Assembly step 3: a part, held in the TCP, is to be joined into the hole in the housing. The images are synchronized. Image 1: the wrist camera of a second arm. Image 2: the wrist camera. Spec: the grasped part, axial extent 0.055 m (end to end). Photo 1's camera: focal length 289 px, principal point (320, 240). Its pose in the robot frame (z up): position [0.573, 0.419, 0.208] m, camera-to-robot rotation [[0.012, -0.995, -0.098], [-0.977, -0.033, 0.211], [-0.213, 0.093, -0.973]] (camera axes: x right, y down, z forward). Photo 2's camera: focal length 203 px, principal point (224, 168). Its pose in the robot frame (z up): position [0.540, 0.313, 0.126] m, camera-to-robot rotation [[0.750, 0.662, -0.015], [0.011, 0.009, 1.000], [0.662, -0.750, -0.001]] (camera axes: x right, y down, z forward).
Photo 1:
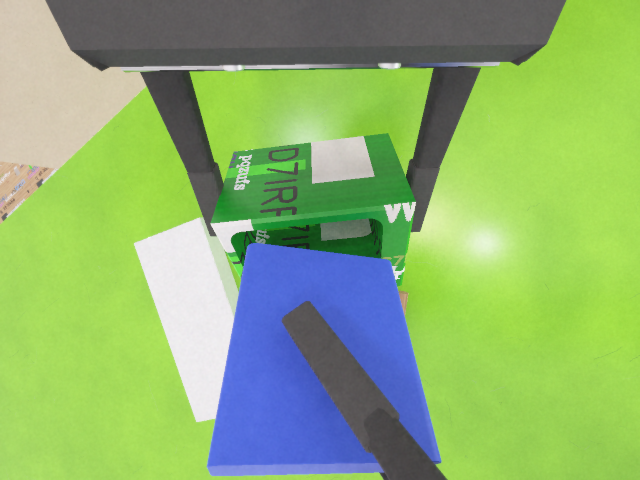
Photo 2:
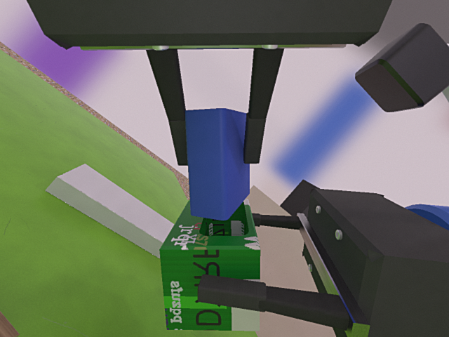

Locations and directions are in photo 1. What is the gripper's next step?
Turn the part 20 degrees counterclockwise, as seen from its back end. Shift the part 2.6 mm left. Then push it straight in.
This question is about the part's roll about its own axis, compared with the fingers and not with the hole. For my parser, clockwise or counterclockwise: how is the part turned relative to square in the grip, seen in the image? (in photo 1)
clockwise
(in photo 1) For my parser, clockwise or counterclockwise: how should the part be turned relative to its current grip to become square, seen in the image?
counterclockwise
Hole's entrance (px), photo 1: (309, 251)
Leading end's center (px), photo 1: (316, 271)
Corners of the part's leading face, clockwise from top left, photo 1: (247, 241), (393, 260), (371, 294), (244, 281)
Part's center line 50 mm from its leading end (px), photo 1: (322, 441)
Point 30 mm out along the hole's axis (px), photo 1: (310, 325)
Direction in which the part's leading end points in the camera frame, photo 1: [-0.03, -0.73, 0.68]
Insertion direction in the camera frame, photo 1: [-0.03, -0.73, 0.68]
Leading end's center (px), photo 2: (224, 202)
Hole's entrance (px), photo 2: (225, 214)
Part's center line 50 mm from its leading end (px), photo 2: (222, 121)
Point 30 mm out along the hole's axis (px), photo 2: (224, 169)
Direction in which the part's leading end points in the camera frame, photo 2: [0.02, 0.98, 0.19]
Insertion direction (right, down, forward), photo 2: [0.02, 0.98, 0.19]
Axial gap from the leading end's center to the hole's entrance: 9.3 mm
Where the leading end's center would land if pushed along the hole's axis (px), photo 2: (224, 216)
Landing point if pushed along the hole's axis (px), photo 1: (316, 251)
